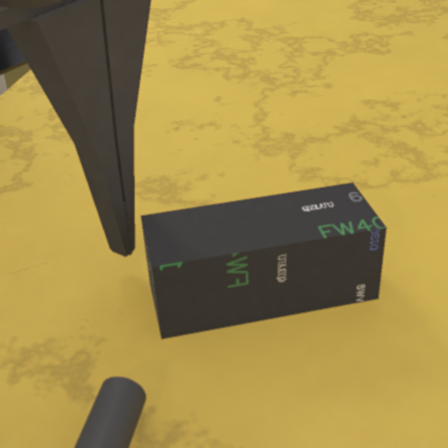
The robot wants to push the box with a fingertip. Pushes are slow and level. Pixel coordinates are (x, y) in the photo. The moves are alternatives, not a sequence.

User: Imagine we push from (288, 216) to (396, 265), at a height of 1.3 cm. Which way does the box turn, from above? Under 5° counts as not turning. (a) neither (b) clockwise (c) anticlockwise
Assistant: b

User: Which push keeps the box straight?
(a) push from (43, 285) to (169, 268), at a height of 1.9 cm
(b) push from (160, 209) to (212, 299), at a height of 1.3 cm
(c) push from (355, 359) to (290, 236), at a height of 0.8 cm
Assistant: (a)

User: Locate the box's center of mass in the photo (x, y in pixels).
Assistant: (260, 257)
